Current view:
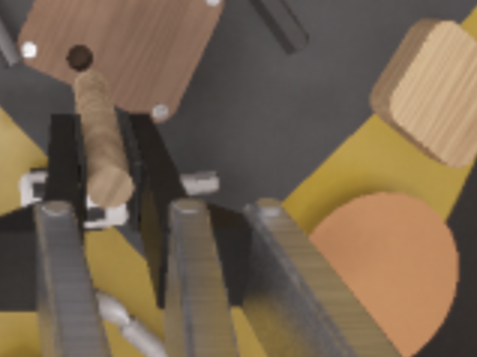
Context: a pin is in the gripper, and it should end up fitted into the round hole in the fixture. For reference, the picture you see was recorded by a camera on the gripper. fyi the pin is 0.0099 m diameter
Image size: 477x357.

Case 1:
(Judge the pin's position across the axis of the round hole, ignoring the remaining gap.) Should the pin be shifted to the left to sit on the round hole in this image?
No

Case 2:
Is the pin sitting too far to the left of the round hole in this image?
Yes

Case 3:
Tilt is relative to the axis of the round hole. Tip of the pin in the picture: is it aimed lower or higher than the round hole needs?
higher

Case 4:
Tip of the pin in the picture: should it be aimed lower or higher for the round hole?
lower

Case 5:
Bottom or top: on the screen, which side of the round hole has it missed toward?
bottom
